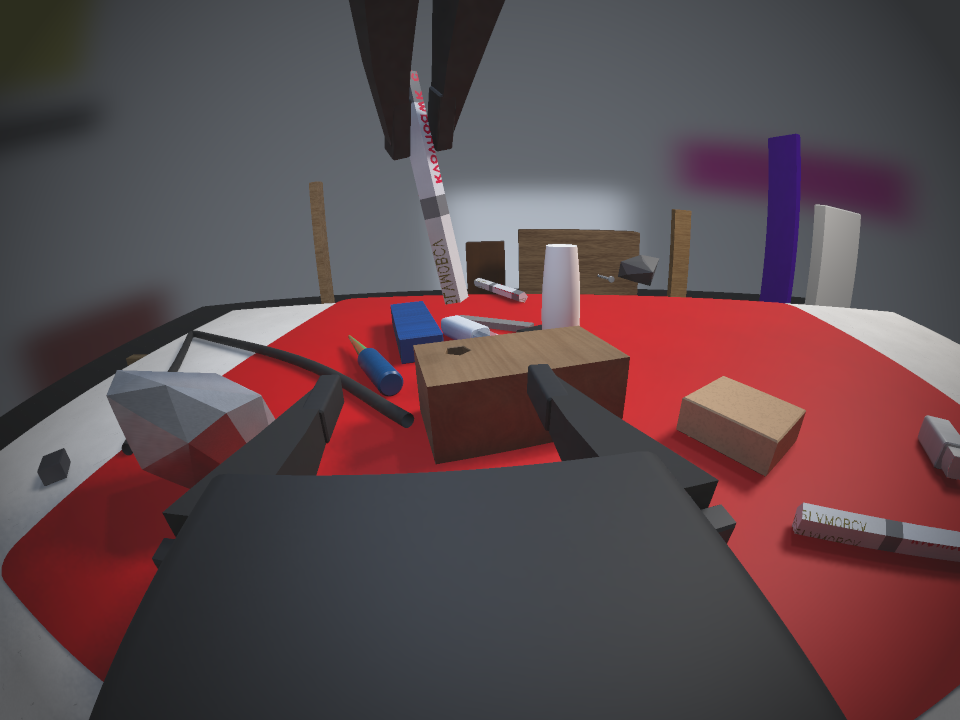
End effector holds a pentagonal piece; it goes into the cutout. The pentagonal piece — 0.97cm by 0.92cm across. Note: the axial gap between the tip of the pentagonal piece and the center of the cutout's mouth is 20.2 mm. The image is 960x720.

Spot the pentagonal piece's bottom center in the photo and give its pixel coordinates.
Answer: (455, 299)
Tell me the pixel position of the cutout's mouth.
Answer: (457, 350)
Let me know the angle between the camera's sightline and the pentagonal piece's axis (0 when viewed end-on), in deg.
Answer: 74
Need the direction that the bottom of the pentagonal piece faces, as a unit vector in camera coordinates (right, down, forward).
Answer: [0.20, 0.88, 0.42]
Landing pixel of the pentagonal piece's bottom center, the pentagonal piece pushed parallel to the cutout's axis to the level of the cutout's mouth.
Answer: (458, 349)
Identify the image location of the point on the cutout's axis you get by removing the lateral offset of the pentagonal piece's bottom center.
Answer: (454, 300)
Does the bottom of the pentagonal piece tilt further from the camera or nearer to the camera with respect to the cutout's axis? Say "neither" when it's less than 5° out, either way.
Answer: neither
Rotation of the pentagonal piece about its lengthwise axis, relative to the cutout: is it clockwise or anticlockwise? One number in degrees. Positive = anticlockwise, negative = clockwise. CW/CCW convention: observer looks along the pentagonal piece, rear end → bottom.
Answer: 11
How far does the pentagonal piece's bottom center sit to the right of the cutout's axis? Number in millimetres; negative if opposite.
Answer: 0.5
